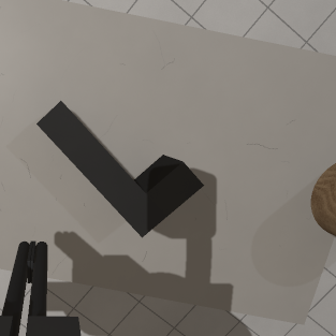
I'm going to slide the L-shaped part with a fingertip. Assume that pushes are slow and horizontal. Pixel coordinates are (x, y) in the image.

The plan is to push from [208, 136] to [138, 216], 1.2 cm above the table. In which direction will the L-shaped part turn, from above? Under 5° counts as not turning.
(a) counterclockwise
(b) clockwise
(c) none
b
